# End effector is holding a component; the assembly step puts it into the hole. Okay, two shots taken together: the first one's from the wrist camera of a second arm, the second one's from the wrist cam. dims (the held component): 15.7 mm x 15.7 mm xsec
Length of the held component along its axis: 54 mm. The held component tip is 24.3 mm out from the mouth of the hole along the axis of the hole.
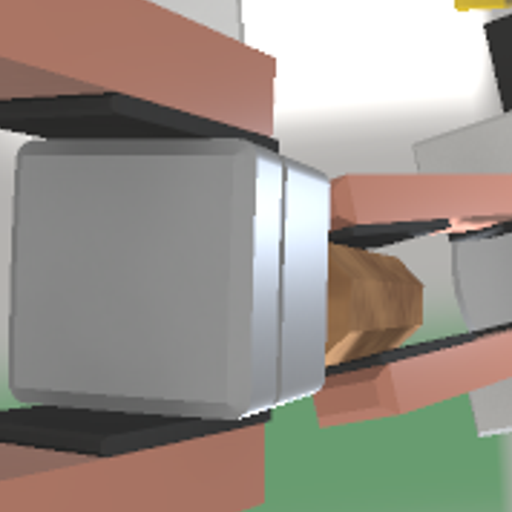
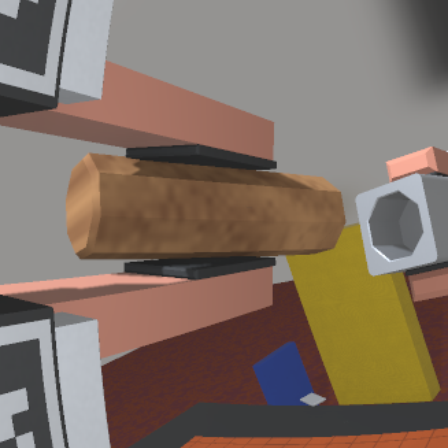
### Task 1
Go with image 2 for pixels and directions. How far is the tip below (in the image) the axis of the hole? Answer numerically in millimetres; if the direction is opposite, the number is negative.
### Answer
-2.5
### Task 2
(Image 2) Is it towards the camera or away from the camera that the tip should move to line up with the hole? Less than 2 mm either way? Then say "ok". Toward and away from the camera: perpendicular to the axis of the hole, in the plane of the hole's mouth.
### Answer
ok
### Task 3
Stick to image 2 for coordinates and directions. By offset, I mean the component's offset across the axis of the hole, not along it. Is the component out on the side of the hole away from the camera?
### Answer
Yes
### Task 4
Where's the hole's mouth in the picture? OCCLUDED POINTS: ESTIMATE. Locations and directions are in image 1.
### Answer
(221, 278)
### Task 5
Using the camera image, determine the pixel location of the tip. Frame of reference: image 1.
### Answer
(285, 303)
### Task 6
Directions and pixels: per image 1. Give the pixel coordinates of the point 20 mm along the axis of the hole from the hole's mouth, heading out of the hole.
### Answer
(280, 280)
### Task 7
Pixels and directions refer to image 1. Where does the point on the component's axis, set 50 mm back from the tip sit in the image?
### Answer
(373, 303)
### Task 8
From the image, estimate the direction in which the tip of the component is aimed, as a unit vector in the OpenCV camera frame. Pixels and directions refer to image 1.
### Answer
[-0.09, -0.08, -0.99]
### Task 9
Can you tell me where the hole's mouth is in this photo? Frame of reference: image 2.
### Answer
(394, 226)
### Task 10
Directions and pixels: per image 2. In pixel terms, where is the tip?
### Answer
(321, 216)
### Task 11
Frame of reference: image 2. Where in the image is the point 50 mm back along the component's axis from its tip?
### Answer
(98, 207)
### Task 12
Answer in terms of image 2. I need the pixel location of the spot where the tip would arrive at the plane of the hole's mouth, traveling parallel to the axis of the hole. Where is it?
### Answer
(390, 216)
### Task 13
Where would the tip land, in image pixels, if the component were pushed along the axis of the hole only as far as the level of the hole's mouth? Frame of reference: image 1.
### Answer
(215, 306)
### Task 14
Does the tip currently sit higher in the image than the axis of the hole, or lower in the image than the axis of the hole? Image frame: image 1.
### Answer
lower
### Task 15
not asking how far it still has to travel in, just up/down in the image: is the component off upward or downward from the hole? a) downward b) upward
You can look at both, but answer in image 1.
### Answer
a
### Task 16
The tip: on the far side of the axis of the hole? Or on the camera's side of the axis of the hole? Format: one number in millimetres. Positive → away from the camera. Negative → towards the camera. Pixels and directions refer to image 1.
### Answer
0.7
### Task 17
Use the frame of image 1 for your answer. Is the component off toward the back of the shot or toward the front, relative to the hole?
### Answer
Toward the back
